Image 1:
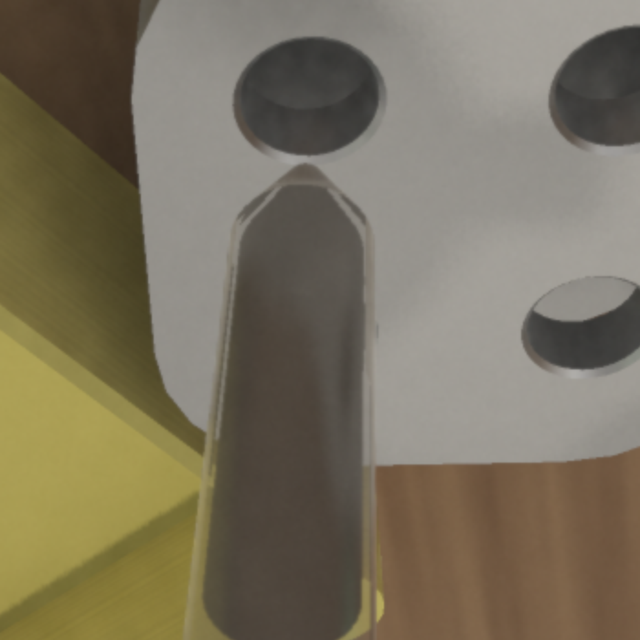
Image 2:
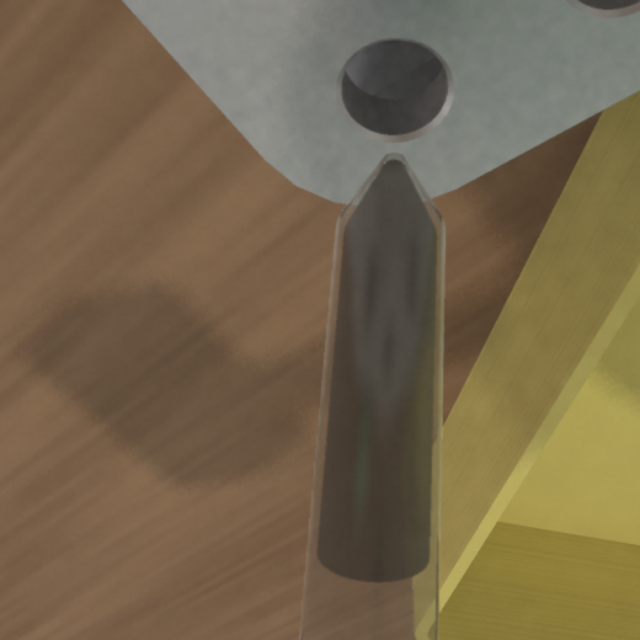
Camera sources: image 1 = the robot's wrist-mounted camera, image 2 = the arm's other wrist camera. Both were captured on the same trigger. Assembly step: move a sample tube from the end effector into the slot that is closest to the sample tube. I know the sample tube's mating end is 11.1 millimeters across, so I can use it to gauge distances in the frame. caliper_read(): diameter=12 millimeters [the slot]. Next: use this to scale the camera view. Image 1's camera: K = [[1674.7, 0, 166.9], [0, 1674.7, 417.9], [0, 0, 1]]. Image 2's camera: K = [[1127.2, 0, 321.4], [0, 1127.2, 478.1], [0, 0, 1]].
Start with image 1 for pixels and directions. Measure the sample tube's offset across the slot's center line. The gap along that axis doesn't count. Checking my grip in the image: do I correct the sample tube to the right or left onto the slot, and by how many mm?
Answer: Right, 0.6 mm

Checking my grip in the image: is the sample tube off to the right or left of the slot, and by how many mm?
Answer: Left, 0.6 mm

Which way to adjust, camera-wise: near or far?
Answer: Far.

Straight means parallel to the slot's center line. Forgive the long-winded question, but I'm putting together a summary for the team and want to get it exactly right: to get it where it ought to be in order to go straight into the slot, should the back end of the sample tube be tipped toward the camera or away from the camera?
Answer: Away

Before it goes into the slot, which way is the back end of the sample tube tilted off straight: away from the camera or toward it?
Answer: The back end is tilted 6° toward the camera.

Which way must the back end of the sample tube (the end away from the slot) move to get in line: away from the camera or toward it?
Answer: Away from the camera

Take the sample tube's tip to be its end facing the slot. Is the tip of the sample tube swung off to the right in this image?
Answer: Yes.
